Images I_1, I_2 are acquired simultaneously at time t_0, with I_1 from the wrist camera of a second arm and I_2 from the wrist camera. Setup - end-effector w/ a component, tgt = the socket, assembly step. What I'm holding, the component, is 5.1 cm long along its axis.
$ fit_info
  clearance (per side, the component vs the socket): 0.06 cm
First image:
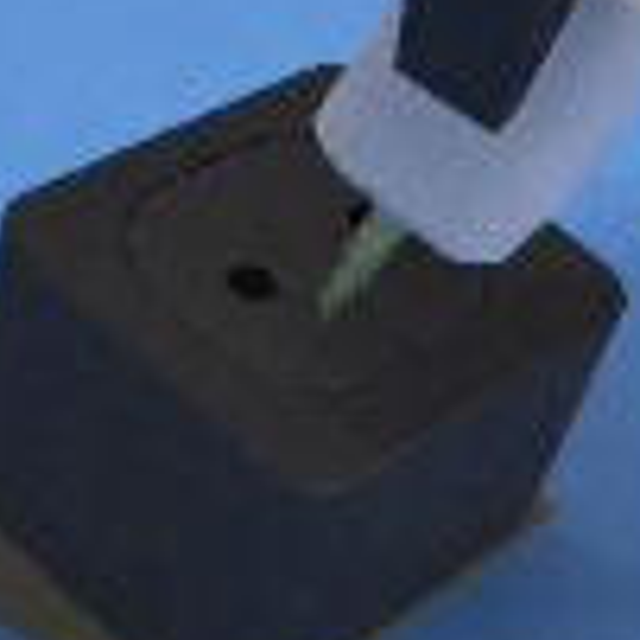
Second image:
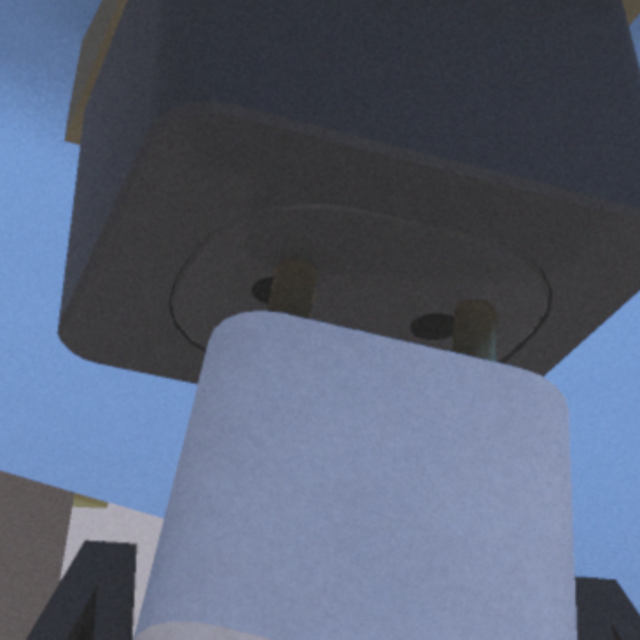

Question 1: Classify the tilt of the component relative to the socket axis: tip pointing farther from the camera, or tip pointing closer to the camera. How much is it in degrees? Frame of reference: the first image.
7.2° closer
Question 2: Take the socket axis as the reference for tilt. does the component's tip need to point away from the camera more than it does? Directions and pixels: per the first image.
yes
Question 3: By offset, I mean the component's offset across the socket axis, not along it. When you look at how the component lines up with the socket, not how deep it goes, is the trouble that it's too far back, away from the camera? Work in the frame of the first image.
No
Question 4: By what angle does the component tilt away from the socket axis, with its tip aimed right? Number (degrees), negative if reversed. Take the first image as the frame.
-11.6
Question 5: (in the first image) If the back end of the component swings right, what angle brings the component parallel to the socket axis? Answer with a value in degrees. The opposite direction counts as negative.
-11.6
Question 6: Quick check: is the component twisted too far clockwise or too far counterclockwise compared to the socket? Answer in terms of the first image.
counterclockwise
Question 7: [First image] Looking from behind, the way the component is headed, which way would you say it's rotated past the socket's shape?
Counterclockwise.
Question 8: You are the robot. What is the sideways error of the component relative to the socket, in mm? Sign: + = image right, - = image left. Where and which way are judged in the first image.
+6 mm
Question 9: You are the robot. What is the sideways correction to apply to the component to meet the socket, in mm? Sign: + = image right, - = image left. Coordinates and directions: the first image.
-6 mm
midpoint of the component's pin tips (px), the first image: (368, 277)
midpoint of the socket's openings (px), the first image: (312, 251)
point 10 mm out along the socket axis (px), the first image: (338, 180)
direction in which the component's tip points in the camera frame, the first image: [-0.52, 0.73, 0.44]
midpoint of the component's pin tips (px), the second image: (385, 289)
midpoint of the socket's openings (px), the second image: (356, 309)
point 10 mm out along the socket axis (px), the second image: (361, 387)
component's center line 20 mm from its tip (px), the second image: (368, 437)
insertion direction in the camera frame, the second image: [0.06, -0.79, 0.61]
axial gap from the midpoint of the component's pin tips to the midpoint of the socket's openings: 2 mm
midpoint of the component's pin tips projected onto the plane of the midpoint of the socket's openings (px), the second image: (384, 272)
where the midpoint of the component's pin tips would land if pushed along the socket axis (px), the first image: (362, 292)
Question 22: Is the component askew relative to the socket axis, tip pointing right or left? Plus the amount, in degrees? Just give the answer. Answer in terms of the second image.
7.5° right
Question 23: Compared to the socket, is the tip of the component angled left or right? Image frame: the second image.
Right.
